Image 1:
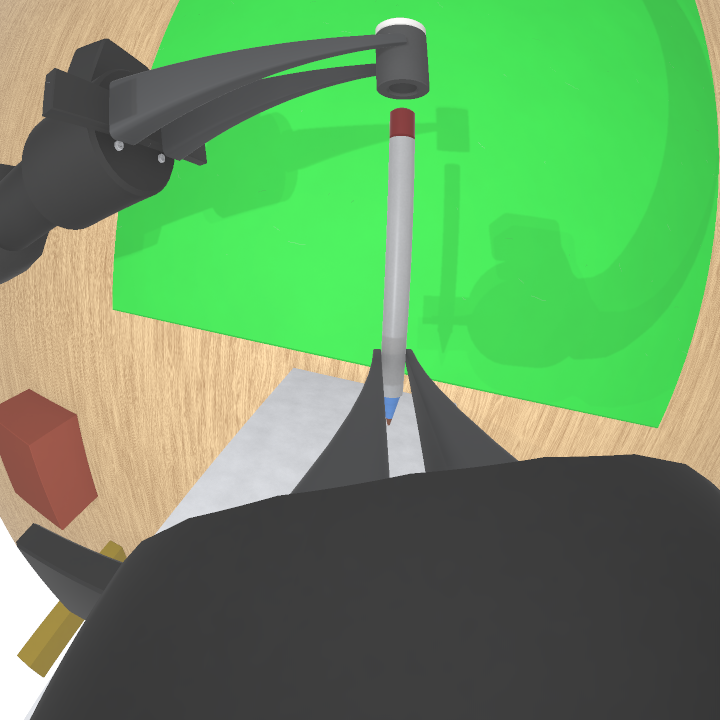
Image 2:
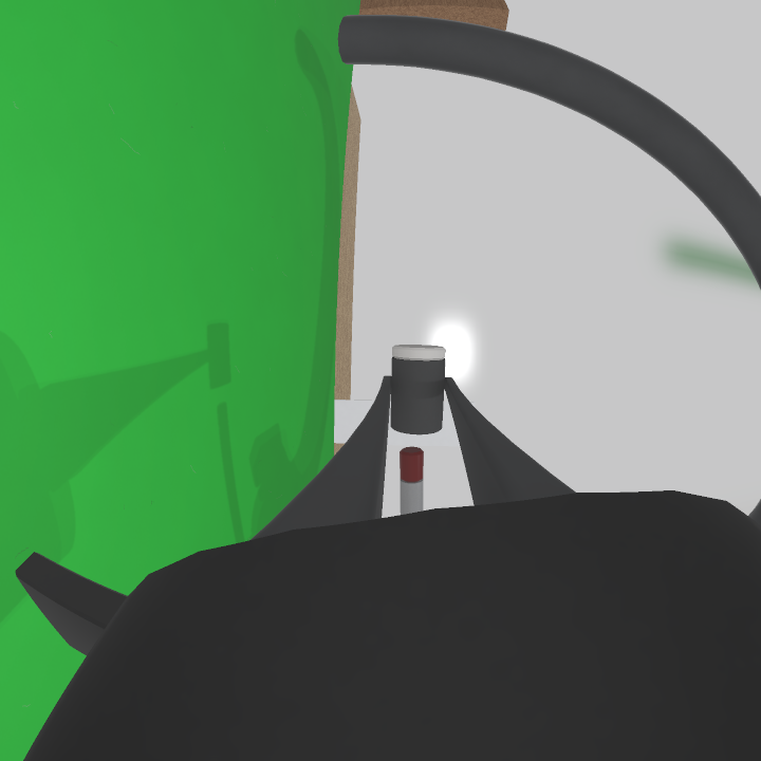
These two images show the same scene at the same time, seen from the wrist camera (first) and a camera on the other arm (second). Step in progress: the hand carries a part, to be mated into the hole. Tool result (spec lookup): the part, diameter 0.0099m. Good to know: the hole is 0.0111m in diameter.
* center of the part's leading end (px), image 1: (402, 111)
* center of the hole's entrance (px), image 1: (403, 90)
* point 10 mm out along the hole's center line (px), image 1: (403, 111)
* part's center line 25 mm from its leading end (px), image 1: (401, 167)
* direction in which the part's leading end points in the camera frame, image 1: [0.03, -0.96, -0.28]
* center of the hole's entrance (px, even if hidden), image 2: (416, 427)
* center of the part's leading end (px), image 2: (411, 449)
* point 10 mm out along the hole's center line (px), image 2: (415, 450)
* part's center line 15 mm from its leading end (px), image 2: (411, 482)
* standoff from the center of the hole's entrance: 10 mm
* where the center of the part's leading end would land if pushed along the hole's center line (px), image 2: (412, 427)
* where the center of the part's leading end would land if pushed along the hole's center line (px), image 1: (401, 91)
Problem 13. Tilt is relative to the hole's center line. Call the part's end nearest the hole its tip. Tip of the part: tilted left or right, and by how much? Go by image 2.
Left by 3°
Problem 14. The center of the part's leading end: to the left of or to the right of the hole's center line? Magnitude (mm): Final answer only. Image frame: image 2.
2 mm left
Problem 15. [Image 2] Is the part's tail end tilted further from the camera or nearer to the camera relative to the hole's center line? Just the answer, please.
nearer
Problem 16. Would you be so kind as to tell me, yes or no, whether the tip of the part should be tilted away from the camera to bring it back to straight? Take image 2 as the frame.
No
